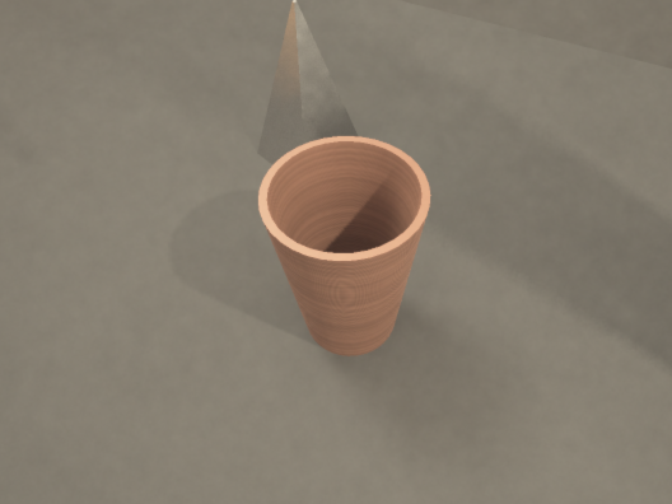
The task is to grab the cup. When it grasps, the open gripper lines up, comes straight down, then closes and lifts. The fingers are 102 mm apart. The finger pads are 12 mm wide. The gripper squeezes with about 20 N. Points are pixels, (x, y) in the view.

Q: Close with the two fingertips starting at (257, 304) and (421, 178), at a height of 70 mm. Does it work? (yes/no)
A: yes
